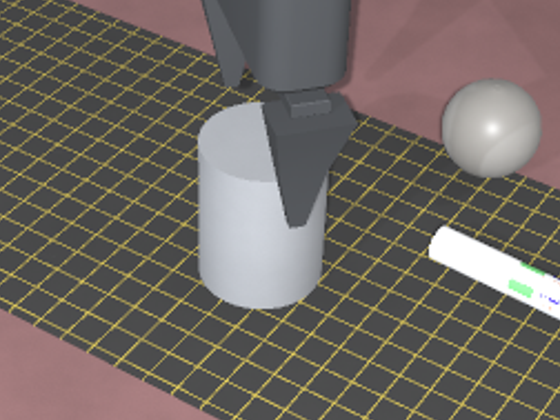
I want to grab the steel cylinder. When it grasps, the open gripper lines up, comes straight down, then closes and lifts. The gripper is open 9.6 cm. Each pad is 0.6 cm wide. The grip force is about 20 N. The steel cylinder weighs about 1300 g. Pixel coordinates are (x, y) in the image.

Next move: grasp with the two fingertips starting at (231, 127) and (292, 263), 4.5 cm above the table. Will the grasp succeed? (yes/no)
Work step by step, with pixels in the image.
Way in: clear.
The fingers overlap it by 2.6 cm from their tips.
Width at the pads: 5.5 cm
Once gripped, the pads press on it head-on.
Weight: about 1300 g
Center of mass: (262, 206), 0.1 cm horizontally from the middle of where it's gripped
The pads can hold that.
Answer: yes
